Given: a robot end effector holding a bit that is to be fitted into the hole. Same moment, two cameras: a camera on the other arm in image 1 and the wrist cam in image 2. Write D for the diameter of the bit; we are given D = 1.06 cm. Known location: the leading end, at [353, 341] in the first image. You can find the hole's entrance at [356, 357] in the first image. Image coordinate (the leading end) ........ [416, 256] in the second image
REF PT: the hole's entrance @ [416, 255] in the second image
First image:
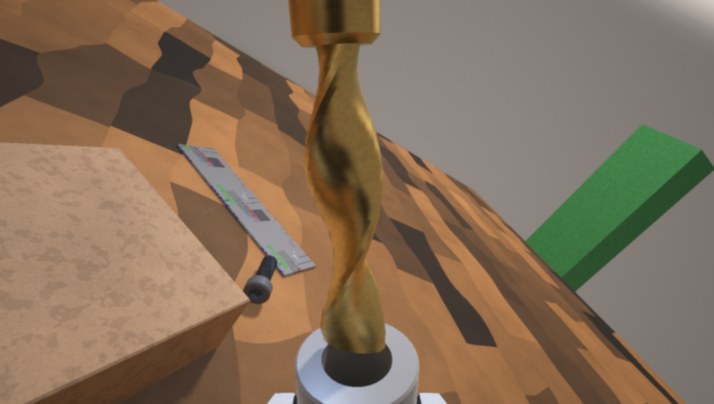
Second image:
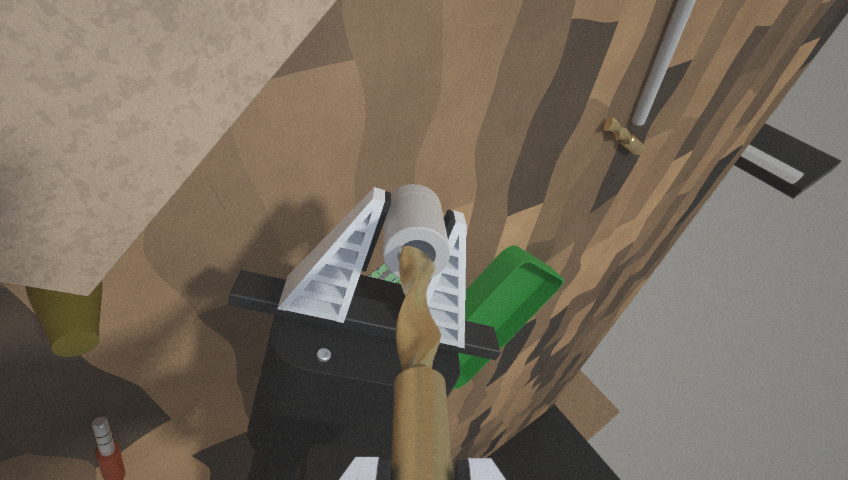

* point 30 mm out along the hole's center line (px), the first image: [356, 184]
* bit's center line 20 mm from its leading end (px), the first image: [347, 233]
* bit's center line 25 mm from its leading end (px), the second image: [418, 313]
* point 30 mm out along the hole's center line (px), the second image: [422, 327]
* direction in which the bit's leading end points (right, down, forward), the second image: [-0.03, -0.54, 0.84]
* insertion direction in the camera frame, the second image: [-0.06, -0.56, 0.83]
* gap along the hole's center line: 2.1 mm
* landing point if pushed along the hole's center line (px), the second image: [416, 252]
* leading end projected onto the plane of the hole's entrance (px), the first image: [353, 351]
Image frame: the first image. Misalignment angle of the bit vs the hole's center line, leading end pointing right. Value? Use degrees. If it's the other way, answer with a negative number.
2.3
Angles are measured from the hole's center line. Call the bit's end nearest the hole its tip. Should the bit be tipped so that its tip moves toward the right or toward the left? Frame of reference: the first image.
Its tip should move toward the left.
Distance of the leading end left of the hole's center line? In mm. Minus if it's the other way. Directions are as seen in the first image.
0.5
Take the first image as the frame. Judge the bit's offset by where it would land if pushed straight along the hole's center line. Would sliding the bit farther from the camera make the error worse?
Yes
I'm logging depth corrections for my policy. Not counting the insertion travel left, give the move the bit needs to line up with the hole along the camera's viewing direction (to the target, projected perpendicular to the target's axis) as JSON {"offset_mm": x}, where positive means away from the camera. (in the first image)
{"offset_mm": -1.3}
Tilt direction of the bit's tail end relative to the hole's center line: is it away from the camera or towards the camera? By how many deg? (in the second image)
1.1 degrees towards
